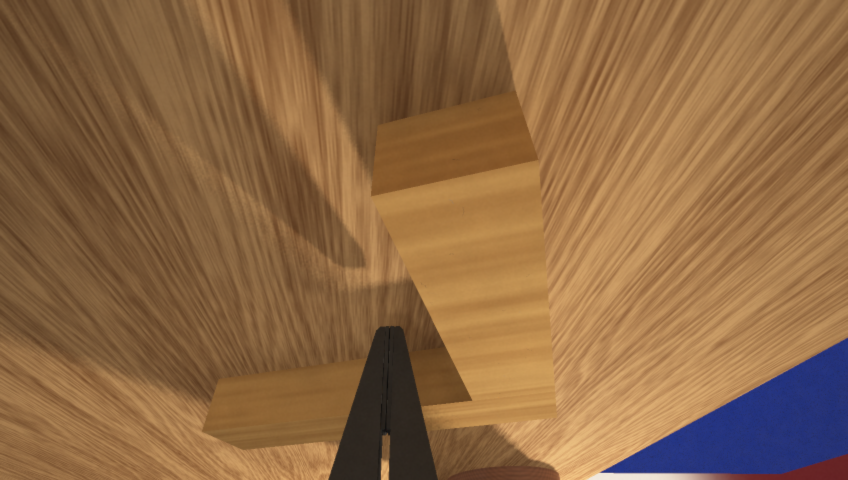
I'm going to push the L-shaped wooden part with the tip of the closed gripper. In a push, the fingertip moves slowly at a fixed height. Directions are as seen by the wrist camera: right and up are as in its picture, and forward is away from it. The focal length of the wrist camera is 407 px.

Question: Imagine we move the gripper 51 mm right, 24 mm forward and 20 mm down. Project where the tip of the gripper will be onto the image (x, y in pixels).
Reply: (536, 370)

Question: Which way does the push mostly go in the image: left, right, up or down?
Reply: right

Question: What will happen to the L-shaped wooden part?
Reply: It slides, and turns clockwise by about 20° (seen from above).
